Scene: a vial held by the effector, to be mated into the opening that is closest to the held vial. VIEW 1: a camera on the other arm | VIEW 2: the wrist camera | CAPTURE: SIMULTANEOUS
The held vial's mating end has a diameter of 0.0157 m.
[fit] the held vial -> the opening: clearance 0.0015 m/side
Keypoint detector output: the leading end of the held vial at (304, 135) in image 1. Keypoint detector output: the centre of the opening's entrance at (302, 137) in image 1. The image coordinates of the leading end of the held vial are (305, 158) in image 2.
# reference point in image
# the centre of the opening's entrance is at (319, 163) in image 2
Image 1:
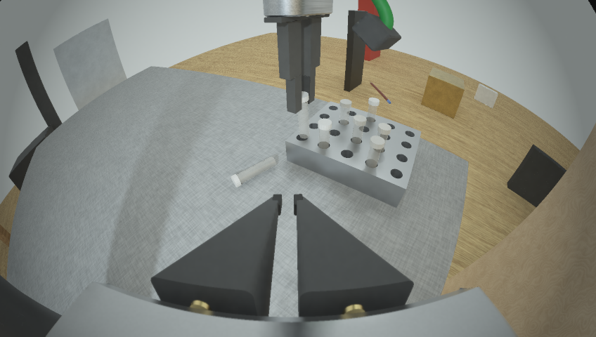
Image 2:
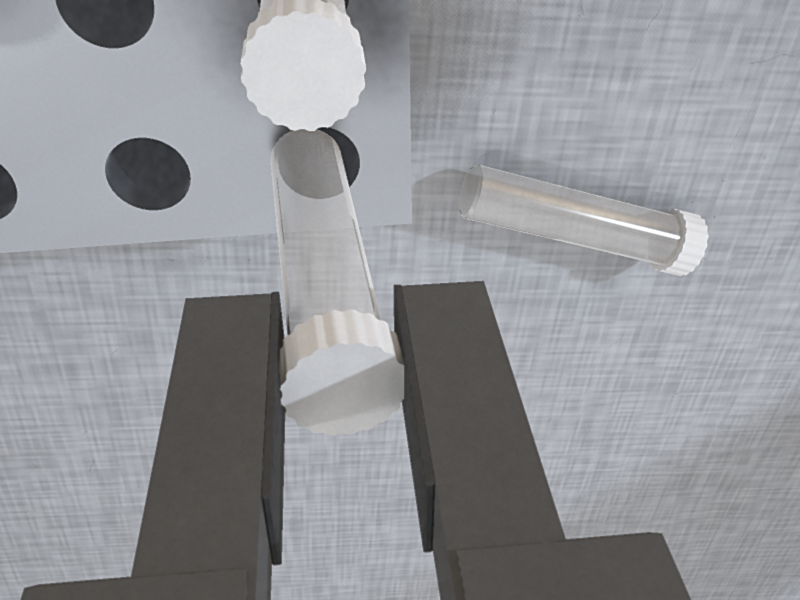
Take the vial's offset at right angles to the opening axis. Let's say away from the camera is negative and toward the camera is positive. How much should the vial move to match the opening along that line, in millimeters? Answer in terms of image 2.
-2.6 mm
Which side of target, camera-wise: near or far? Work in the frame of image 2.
Near.
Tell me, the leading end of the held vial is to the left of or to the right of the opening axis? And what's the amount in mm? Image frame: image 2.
left, 3.0 mm
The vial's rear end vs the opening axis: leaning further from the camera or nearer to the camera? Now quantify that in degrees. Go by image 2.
0 degrees
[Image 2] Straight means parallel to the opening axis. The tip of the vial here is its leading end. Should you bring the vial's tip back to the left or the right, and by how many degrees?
The right, 4°
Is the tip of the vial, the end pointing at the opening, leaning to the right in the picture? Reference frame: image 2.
No
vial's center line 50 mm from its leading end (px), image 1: (302, 109)
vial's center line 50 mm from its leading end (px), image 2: (328, 294)
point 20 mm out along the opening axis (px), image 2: (321, 210)
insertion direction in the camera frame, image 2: [-0.10, -0.62, 0.78]
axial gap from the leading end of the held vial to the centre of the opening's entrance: 2.2 mm
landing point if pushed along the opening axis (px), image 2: (305, 153)
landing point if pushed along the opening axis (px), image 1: (304, 136)
